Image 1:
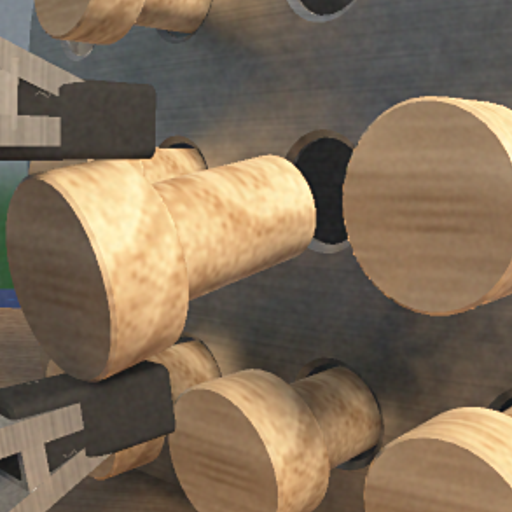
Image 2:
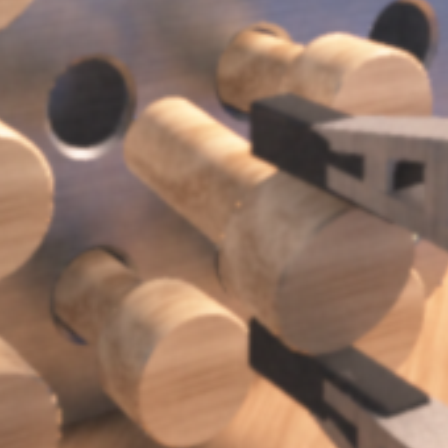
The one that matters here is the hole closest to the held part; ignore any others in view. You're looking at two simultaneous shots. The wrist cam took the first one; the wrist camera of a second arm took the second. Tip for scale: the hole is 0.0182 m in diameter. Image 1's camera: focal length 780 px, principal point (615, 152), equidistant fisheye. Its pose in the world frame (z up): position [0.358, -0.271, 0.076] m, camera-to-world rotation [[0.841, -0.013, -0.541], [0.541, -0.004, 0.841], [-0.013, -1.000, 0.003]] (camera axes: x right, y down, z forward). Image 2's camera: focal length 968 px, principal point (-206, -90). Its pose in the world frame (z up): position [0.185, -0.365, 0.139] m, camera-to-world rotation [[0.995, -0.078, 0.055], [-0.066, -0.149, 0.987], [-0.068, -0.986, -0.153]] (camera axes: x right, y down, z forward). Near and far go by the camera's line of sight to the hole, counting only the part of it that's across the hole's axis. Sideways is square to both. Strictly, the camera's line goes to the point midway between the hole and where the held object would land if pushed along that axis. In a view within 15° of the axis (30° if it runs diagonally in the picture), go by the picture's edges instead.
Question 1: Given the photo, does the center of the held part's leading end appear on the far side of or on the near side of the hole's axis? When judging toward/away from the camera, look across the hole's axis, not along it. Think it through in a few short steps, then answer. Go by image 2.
Image 2: leading end at (156, 134), hole at (91, 106)
Image 1: leading end at (283, 205), hole at (322, 191)
Let g be the gap along the axis, d the offset away from image 2's camera, and s the offset downward in image 2
s ≈ -0.8 mm
In image 2 it looks 11.8 mm out along the axis: 0.64 g + 0.77 d = 11.8
In image 1 it looks 6.3 mm out along the axis: 0.64 g - 0.61 d + 0.46 s = 6.3
Solving: g = 14.0 mm, d = 3.7 mm
=> Far side
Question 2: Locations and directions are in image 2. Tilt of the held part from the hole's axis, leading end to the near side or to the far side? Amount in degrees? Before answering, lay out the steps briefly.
If it were straight, the held part would be seen about 43° from end-on
It's seen about 48° from end-on
Its back end leans 48 - 43 = 5° to the far side, so its leading end points to the near side
=> 5° to the near side
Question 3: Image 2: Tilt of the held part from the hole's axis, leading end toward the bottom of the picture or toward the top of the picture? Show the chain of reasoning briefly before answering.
Leading end at (156, 134)
30 mm back along its center line: (284, 232)
If it were straight, that would be at (288, 203)
The difference has a component of 27.9 px toward the bottom of the picture
At about 6.66 px/mm, that's 27.9 / 6.66 = 4.2 mm
Its back end leans asin(4.2 / 30) = 8° that way, so its leading end points toward the top of the picture
=> Up
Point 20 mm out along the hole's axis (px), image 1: (239, 197)
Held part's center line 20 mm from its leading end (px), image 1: (185, 237)
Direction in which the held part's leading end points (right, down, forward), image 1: [0.32, -0.16, 0.93]
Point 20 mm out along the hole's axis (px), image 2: (161, 142)
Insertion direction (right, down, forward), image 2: [-0.31, -0.12, 0.94]
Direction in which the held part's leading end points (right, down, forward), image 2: [-0.31, -0.28, 0.91]
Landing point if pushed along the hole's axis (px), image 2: (108, 109)
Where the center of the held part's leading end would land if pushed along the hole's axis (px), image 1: (339, 200)
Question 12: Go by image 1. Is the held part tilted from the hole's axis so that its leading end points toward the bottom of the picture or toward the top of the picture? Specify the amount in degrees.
9° up
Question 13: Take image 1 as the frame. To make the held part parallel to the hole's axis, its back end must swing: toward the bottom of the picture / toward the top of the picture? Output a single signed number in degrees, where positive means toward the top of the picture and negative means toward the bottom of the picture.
+9
